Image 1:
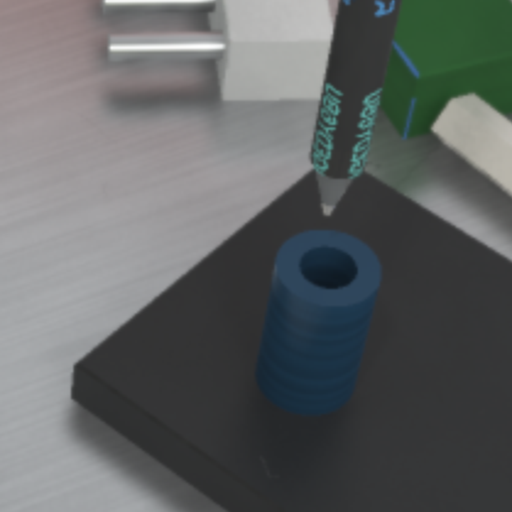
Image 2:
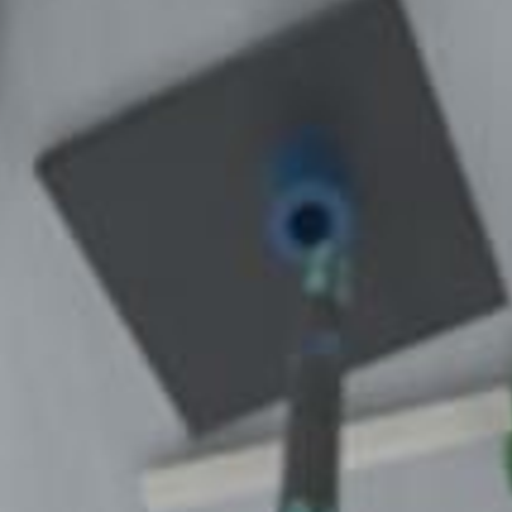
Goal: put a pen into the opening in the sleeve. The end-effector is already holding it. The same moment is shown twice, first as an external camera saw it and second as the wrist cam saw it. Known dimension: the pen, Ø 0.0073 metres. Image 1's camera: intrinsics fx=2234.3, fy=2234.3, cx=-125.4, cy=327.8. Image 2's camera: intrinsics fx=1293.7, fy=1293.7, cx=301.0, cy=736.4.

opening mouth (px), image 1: (328, 267)
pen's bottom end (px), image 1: (326, 213)
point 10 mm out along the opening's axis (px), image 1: (339, 216)
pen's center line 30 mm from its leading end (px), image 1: (358, 56)
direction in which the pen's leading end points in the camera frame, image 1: [0.03, 0.61, 0.79]
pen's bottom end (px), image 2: (326, 244)
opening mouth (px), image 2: (310, 225)
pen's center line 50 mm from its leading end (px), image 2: (316, 386)
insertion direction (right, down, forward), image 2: [-0.01, -0.70, 0.72]
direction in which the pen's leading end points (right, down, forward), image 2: [0.04, -0.67, 0.74]
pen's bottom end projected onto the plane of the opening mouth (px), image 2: (325, 224)
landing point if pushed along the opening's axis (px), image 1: (318, 255)

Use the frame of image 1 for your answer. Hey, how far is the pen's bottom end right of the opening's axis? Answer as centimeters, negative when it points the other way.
-0.2

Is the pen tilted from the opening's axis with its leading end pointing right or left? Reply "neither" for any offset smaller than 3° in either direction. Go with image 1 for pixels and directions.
neither

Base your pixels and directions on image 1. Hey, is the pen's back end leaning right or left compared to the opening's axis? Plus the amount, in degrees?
0°

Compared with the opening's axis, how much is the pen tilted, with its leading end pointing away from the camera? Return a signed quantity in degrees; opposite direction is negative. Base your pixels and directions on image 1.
4

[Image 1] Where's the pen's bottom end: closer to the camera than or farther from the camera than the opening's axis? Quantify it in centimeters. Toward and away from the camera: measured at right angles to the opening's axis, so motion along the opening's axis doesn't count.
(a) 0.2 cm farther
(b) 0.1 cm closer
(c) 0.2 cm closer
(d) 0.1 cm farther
a

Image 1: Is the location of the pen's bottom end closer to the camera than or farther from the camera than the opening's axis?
farther
